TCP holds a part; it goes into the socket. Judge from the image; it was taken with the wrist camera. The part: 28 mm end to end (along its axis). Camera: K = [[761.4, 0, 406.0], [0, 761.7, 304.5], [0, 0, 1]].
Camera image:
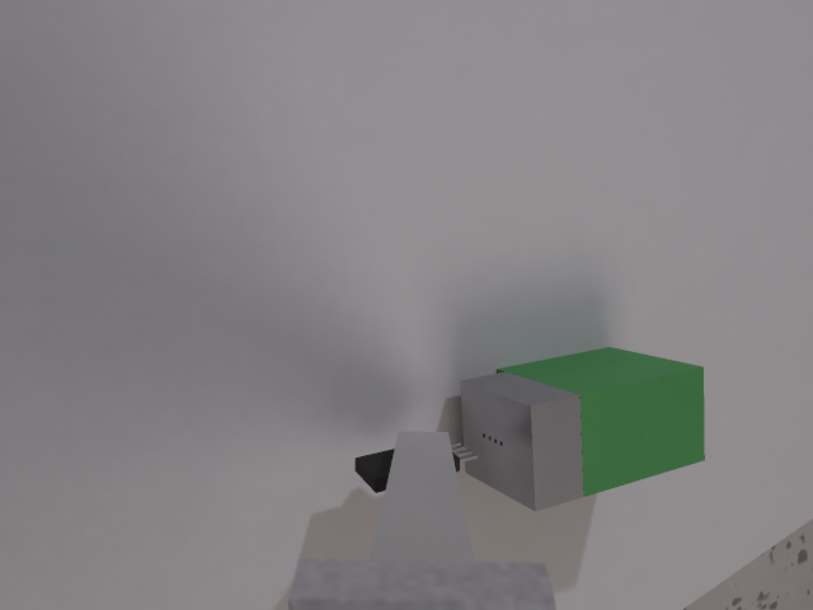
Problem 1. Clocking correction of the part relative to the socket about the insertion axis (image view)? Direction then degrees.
CCW 9 deg
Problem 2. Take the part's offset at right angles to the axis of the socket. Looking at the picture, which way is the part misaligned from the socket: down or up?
Down
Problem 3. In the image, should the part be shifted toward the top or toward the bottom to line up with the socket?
Toward the top
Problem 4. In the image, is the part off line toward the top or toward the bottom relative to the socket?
Toward the bottom
